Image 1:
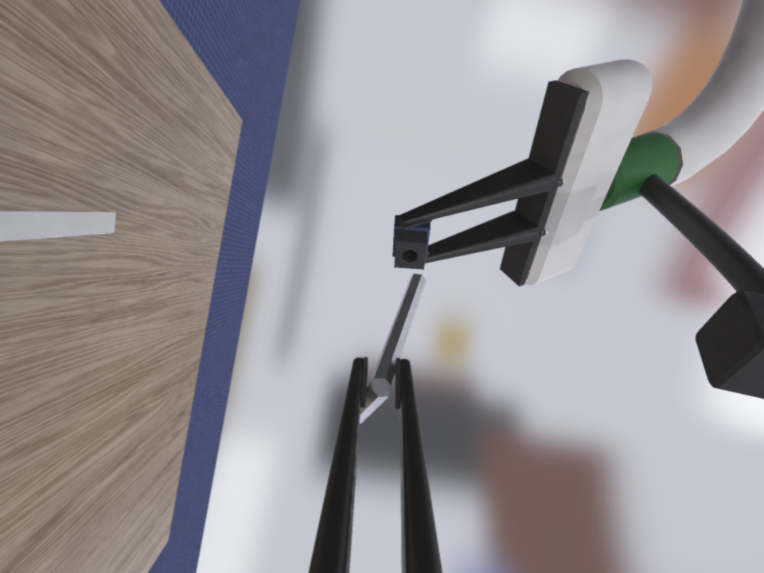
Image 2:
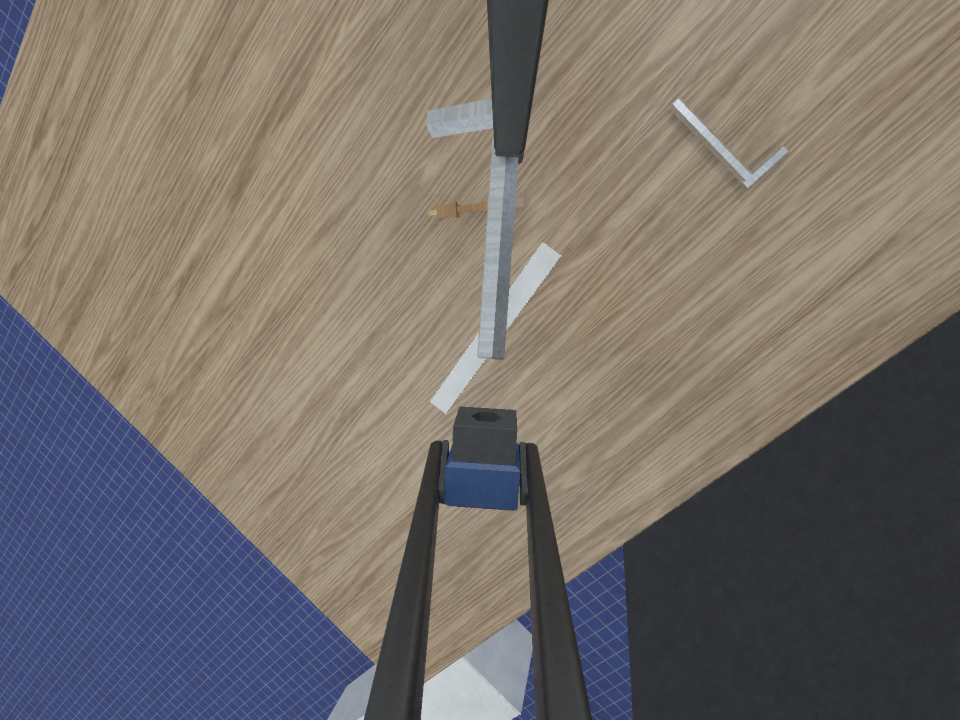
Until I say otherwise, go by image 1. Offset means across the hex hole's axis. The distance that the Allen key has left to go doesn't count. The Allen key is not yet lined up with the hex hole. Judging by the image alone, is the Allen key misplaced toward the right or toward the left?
Toward the right
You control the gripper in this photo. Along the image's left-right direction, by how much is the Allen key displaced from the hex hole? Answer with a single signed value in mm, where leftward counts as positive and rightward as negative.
-4.3 mm
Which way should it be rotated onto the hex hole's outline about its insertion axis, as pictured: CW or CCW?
CCW
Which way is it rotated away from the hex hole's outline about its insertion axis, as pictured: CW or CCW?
CW
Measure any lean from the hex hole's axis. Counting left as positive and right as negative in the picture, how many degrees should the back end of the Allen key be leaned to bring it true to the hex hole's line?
-12°
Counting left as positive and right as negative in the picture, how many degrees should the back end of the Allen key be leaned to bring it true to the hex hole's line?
-12°
